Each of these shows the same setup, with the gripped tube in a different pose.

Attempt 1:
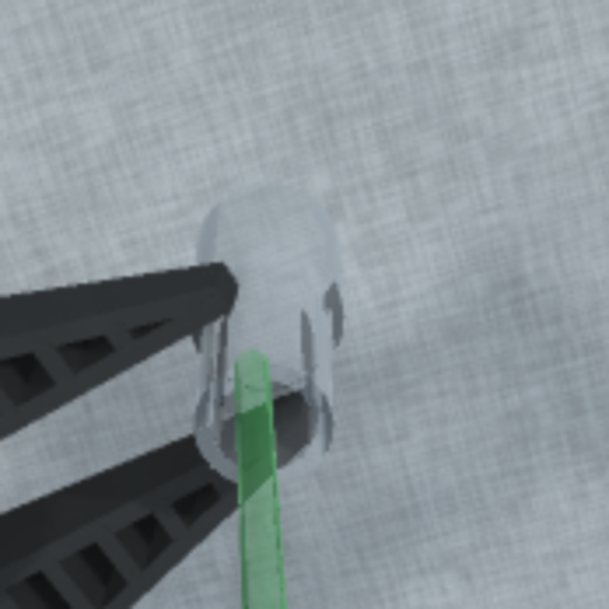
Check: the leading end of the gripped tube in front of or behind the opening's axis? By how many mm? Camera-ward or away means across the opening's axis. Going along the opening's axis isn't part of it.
13.4 mm in front
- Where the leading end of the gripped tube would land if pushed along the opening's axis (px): x=252, y=338
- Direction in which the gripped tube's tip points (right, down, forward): [0.01, -0.59, 0.81]

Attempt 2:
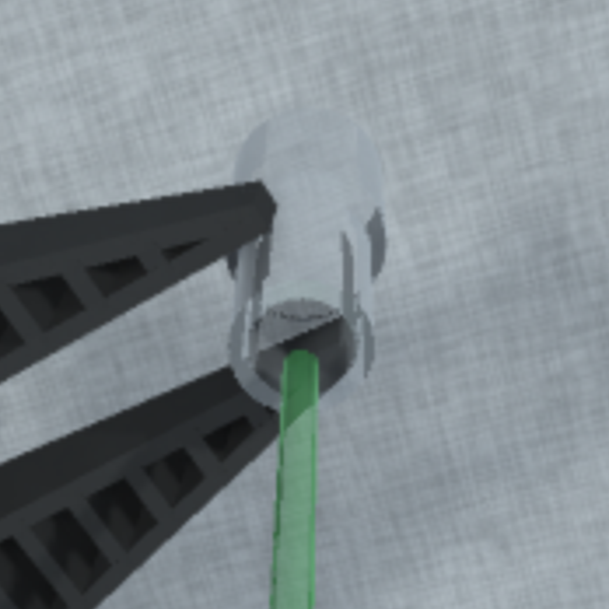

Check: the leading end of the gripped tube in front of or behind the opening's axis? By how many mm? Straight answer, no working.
0.0 mm
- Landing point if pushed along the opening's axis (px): x=301, y=348
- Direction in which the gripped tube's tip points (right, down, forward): [0.08, -0.59, 0.81]

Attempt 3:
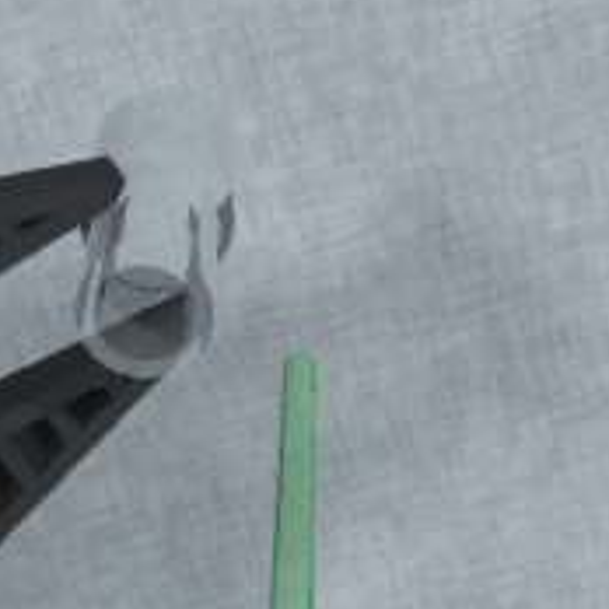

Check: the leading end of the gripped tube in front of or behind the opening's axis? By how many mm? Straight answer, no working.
0.8 mm in front
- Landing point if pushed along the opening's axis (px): x=298, y=315
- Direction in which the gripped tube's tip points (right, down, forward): [0.08, -0.59, 0.81]
